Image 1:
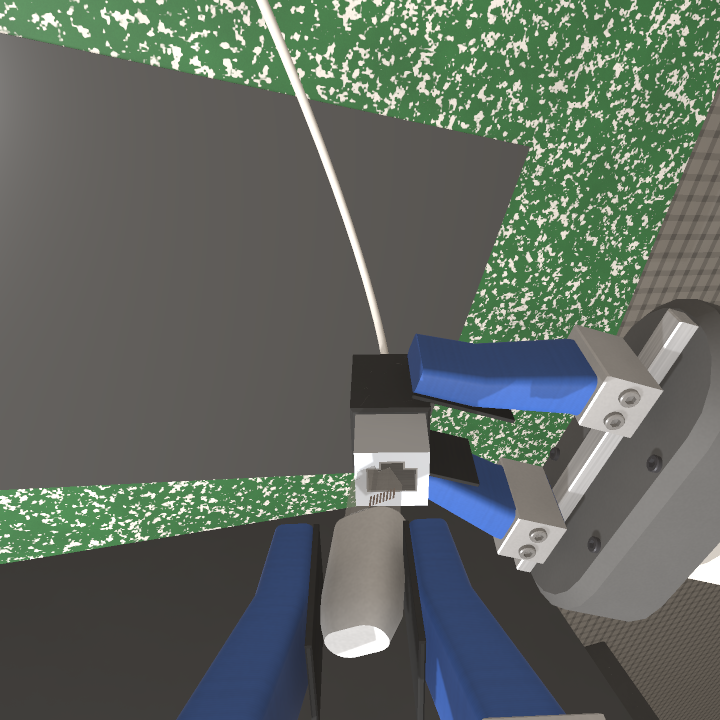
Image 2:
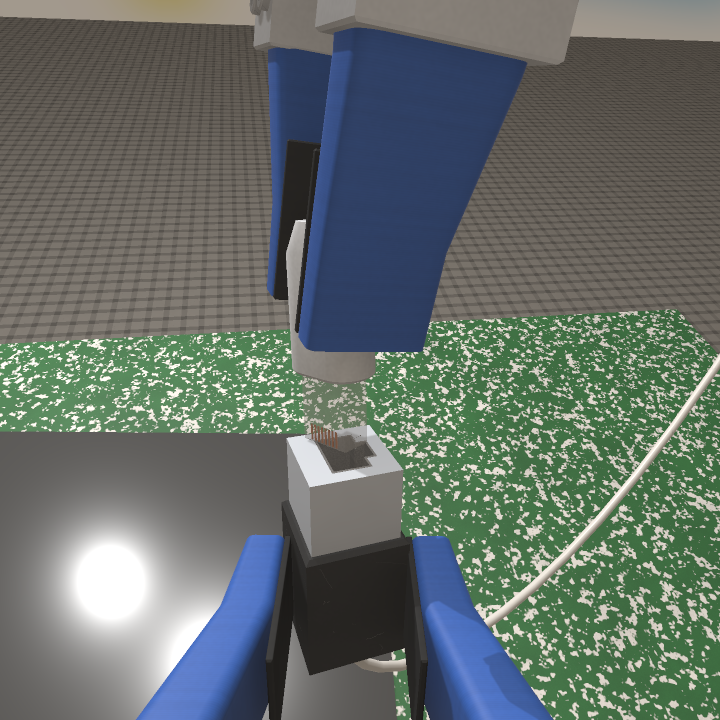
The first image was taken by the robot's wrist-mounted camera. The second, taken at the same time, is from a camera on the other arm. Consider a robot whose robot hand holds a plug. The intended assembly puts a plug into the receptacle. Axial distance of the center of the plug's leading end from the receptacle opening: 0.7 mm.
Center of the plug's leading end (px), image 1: (376, 482)
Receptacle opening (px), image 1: (391, 480)
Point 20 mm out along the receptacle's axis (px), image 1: (394, 540)
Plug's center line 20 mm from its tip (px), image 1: (368, 543)
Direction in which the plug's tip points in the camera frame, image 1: [0.11, -0.53, 0.84]
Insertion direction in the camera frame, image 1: [0.02, -0.53, 0.85]
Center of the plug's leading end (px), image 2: (335, 440)
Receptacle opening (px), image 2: (342, 453)
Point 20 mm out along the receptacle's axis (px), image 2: (341, 361)
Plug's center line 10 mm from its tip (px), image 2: (334, 395)
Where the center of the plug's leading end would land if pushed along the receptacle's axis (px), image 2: (335, 443)
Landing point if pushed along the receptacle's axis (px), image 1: (376, 480)
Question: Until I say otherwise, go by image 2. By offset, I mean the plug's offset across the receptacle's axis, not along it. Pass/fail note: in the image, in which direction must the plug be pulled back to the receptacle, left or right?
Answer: Right
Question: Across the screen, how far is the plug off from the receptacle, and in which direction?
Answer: 1.3 mm to the left
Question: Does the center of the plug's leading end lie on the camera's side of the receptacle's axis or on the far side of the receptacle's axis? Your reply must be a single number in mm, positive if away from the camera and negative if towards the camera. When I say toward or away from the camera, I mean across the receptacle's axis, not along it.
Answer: 3.8
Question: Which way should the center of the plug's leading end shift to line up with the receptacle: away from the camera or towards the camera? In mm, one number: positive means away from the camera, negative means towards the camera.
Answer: -3.8
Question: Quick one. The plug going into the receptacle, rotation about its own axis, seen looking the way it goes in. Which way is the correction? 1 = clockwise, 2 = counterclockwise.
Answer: 1
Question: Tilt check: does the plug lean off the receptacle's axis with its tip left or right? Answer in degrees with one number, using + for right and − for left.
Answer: 1.5
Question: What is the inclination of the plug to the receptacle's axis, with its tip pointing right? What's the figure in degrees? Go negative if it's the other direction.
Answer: 1.5
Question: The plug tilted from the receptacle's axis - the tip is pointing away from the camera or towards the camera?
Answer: Towards
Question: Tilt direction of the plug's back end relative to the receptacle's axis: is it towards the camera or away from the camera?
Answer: Away
